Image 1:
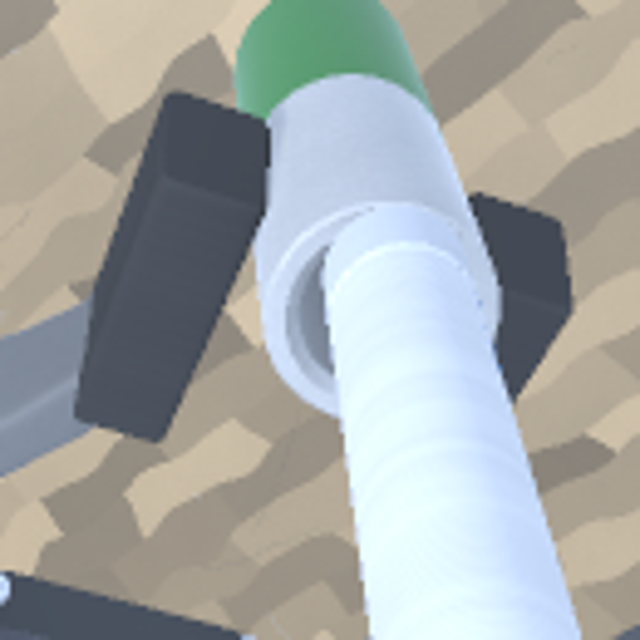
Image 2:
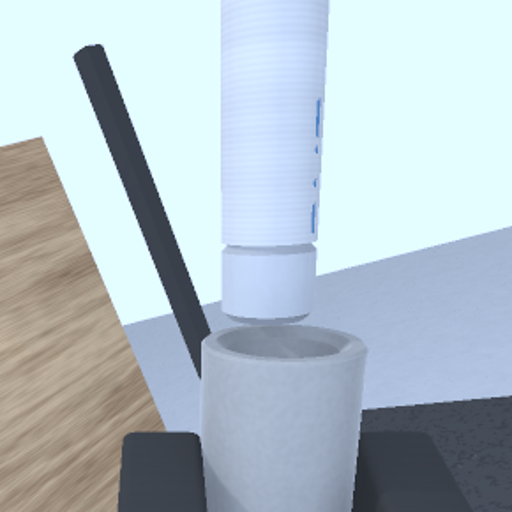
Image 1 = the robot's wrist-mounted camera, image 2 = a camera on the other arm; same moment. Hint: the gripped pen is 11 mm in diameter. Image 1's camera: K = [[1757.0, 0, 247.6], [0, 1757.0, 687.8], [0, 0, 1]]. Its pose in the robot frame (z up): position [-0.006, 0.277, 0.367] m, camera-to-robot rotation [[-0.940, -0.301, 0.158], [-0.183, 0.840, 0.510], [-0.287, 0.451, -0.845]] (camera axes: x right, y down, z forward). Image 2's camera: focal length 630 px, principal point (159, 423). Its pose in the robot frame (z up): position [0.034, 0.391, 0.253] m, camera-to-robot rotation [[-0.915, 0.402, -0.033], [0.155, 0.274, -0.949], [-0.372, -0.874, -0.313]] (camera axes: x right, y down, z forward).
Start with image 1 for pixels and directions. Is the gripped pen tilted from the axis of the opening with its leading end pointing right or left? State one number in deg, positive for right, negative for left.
1
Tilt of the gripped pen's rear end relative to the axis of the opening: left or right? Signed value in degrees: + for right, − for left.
-1
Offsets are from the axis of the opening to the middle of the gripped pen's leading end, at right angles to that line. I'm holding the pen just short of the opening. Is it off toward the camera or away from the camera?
It's off toward the camera.
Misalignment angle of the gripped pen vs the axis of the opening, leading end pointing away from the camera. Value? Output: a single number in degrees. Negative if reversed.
0
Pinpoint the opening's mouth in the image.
(381, 318)
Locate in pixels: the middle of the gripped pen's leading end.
(393, 270)
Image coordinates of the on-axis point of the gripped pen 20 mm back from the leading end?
(419, 390)
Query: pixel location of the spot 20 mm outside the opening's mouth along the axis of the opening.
(411, 440)
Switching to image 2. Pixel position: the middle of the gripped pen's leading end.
(267, 317)
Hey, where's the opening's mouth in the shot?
(282, 340)
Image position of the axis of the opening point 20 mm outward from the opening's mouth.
(292, 152)
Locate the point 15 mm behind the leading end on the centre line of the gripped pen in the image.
(270, 184)
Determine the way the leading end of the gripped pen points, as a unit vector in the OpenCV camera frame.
[0.04, 0.93, 0.36]
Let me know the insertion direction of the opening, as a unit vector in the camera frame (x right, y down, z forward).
[0.02, 0.93, 0.36]
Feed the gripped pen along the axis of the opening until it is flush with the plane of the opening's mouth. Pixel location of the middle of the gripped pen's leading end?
(266, 332)
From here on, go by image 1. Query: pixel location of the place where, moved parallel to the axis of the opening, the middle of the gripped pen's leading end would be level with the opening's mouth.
(391, 260)
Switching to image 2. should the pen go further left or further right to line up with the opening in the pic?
further right
